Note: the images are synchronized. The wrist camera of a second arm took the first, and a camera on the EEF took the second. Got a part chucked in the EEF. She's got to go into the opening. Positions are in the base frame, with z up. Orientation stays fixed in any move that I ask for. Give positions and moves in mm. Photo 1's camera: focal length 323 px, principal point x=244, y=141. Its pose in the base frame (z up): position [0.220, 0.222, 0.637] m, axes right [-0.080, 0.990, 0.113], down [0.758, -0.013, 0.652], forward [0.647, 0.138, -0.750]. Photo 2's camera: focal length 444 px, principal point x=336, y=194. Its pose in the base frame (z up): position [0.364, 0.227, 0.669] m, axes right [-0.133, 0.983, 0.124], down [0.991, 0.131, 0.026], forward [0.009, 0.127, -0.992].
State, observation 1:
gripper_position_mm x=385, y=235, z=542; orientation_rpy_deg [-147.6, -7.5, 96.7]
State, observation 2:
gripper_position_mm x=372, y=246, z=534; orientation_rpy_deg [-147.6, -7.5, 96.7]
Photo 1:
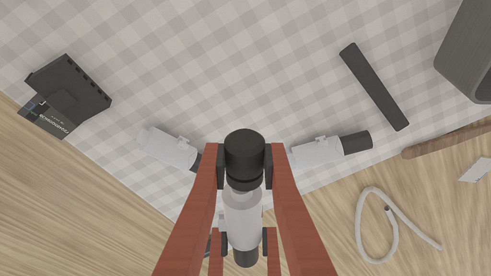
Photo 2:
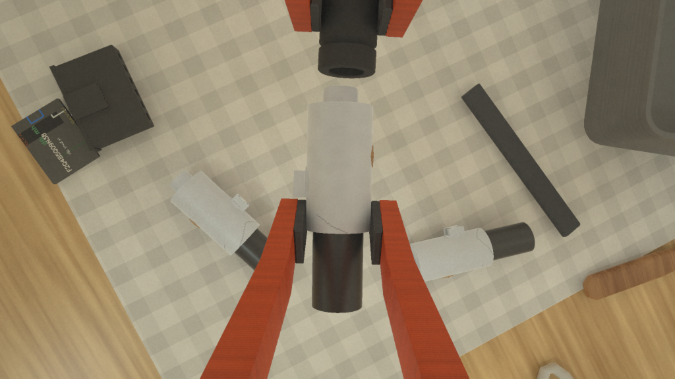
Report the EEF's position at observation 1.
x=385, y=235, z=542
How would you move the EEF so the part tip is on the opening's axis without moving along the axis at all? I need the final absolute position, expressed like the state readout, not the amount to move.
x=372, y=248, z=533
